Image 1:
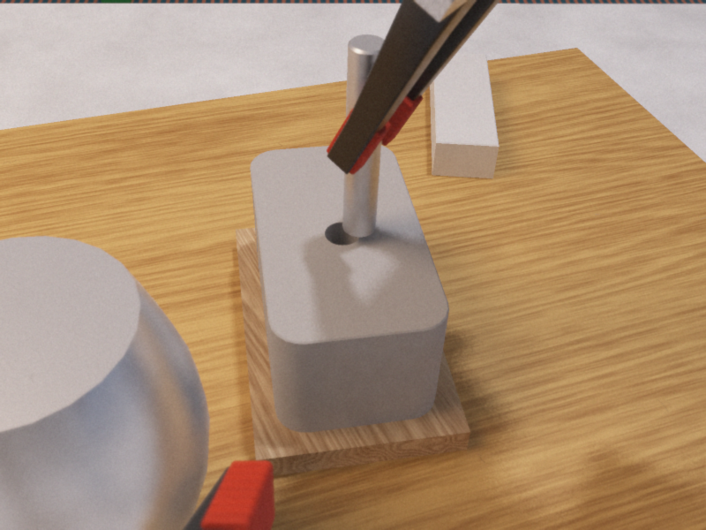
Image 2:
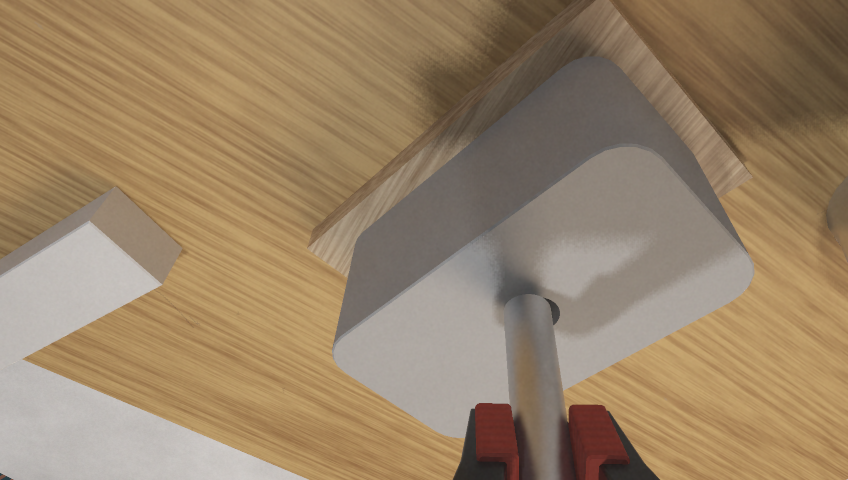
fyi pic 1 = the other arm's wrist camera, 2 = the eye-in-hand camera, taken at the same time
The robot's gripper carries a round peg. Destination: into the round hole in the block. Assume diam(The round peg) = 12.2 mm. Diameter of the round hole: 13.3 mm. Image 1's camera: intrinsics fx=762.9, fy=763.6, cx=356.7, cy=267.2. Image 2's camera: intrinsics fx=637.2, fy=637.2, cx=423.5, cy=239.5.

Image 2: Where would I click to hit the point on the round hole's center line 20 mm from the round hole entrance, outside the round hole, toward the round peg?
(542, 372)

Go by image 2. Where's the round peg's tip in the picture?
(526, 309)

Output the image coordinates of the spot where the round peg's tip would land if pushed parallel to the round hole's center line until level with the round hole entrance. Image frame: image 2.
(525, 300)

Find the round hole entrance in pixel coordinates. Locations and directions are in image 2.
(535, 314)

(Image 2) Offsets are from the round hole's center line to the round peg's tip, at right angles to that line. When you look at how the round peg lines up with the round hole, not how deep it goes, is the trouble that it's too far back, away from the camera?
No

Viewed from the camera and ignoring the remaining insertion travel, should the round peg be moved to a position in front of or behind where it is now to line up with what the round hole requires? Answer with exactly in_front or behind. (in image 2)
behind

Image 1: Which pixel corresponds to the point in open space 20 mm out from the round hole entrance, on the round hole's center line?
(343, 190)

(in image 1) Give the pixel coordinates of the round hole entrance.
(342, 233)

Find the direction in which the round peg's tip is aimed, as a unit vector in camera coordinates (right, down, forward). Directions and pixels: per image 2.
[0.05, -0.61, 0.79]

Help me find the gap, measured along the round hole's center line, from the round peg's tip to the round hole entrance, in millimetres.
3.5 mm

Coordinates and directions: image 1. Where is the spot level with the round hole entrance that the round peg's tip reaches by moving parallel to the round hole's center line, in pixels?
(358, 234)

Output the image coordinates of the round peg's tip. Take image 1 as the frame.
(359, 227)

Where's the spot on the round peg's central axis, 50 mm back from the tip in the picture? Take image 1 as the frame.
(364, 109)
